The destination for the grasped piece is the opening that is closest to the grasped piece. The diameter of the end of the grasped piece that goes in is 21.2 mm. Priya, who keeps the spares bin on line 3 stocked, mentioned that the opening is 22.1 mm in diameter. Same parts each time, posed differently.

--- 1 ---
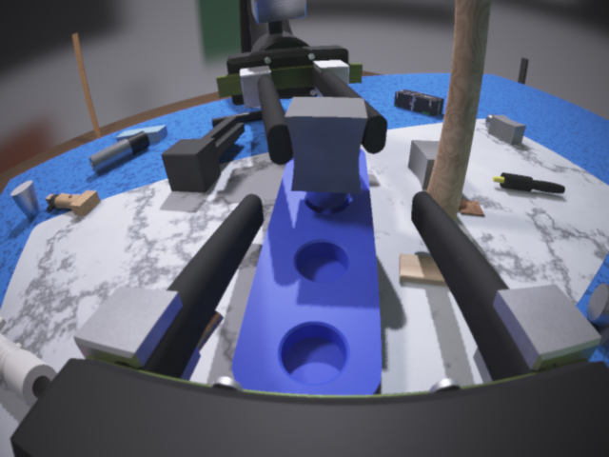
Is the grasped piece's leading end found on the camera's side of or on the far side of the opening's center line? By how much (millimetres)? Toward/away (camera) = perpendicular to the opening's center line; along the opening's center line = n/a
0.2 mm to the camera's side

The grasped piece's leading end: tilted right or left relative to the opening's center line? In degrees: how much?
0 degrees

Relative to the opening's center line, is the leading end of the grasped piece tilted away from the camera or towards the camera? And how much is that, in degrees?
0 degrees

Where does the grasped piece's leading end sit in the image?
(327, 195)

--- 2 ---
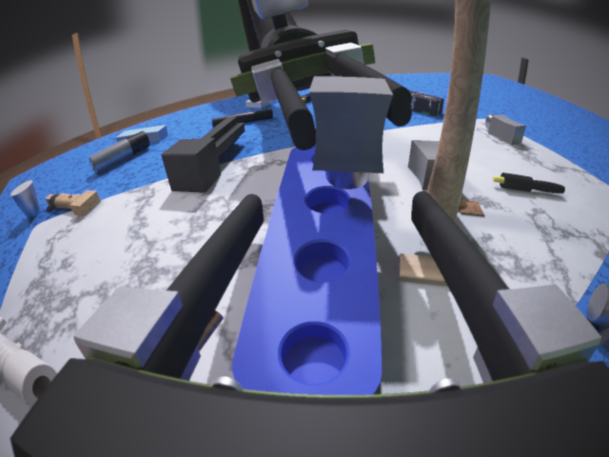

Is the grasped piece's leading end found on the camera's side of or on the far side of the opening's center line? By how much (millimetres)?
3.2 mm to the far side

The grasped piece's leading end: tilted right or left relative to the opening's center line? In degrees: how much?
0 degrees

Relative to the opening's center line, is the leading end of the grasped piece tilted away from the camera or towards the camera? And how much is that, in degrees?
0 degrees

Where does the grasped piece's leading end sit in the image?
(346, 177)

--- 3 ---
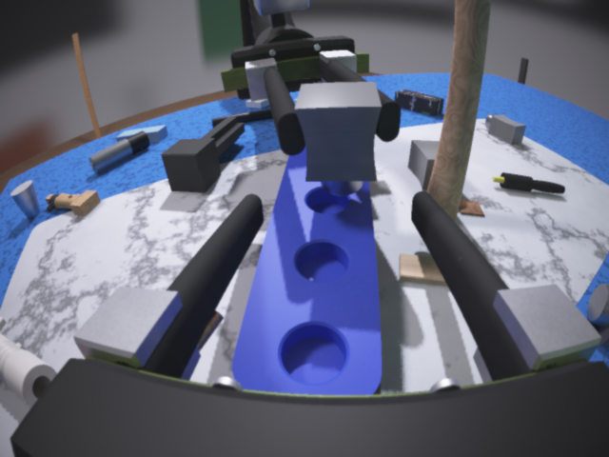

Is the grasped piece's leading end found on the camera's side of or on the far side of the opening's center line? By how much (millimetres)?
1.9 mm to the far side

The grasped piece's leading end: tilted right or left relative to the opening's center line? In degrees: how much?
3 degrees right

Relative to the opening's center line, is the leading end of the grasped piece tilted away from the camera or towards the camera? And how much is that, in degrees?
7 degrees away

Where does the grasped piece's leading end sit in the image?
(342, 182)

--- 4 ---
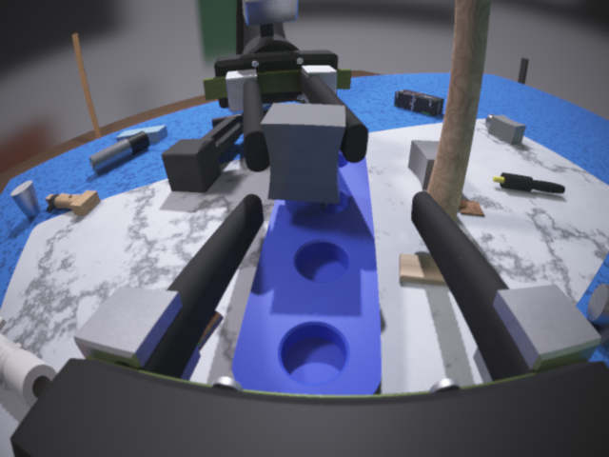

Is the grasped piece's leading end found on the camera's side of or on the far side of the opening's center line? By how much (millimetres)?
5.3 mm to the camera's side

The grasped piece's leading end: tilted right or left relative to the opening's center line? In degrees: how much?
2 degrees left

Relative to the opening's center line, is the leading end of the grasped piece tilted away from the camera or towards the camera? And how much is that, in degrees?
1 degree towards

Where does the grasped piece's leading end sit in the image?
(305, 204)

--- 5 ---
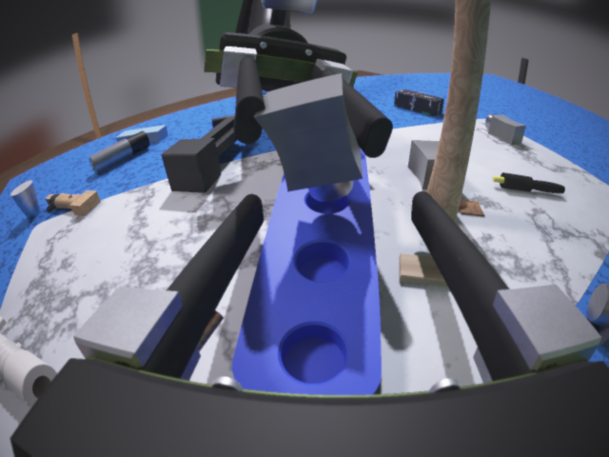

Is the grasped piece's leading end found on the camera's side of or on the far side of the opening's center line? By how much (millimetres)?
8.2 mm to the camera's side

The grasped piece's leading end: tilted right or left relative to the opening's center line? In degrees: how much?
15 degrees right

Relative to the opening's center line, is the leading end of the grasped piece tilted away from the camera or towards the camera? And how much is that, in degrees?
4 degrees away

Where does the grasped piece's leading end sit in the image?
(331, 187)

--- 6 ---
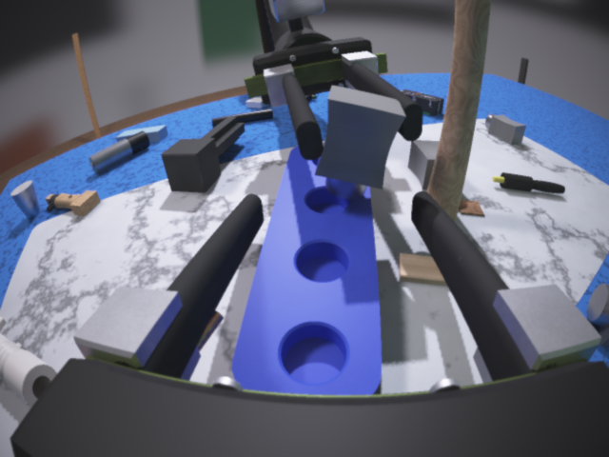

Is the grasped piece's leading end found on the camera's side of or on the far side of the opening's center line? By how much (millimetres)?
3.6 mm to the far side

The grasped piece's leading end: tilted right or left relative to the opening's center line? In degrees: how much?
10 degrees left

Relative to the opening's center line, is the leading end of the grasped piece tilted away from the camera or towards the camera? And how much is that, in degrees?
2 degrees towards

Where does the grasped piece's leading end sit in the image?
(345, 187)

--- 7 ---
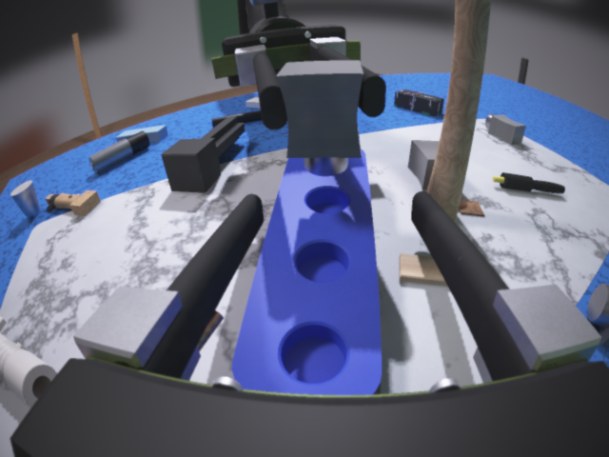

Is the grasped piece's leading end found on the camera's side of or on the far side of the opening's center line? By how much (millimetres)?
1.8 mm to the far side

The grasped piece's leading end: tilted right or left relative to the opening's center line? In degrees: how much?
2 degrees right

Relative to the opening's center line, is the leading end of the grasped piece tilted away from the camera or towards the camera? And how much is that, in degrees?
1 degree away

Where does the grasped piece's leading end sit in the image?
(326, 164)

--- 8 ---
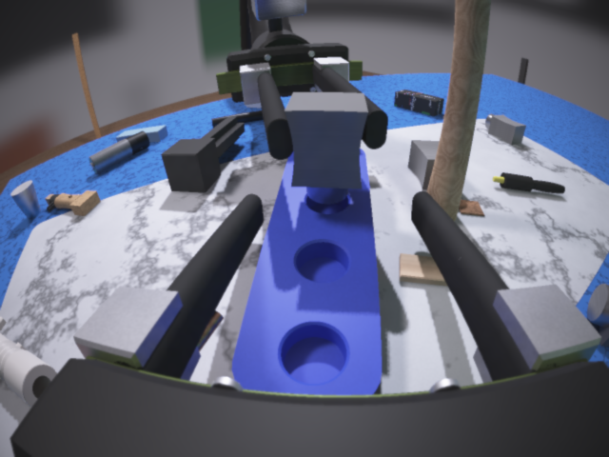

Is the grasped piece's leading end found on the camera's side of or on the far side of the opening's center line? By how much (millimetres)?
0.0 mm

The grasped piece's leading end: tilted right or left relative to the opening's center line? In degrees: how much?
0 degrees

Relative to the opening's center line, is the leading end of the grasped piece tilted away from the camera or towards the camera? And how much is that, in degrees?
0 degrees

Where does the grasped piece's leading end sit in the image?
(327, 191)
